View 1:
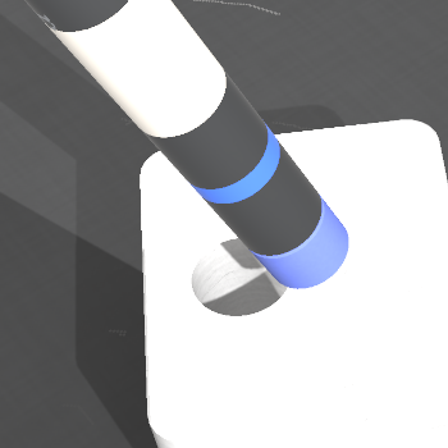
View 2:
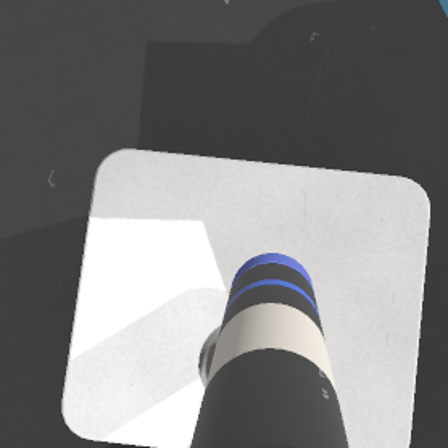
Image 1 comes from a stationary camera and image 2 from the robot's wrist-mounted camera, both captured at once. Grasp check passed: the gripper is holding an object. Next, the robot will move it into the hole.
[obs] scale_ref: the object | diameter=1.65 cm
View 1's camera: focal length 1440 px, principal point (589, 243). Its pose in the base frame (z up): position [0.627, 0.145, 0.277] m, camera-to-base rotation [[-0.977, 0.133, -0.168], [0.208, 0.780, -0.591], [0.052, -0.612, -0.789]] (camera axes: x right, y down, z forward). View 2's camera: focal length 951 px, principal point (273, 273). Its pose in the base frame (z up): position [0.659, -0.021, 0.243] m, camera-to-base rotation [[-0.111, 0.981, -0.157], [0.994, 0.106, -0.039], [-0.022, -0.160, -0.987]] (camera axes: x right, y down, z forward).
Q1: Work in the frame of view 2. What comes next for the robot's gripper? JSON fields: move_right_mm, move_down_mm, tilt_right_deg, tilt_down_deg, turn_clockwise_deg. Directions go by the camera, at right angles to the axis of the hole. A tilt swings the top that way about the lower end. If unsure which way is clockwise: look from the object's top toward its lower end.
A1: {"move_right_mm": -5.9, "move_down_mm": 13.6, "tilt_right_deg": -1, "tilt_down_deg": -19, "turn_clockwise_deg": 0}
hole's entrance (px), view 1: (241, 276)
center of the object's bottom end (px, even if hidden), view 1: (311, 253)
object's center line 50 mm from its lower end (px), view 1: (186, 103)
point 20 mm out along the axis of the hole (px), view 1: (226, 212)
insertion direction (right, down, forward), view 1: [-0.05, 0.61, 0.79]
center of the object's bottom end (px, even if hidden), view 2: (272, 292)
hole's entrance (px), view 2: (244, 364)
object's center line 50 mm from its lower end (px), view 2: (271, 354)
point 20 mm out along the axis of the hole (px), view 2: (239, 357)
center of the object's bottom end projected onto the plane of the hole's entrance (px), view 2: (273, 299)
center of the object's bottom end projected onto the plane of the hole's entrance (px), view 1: (316, 283)
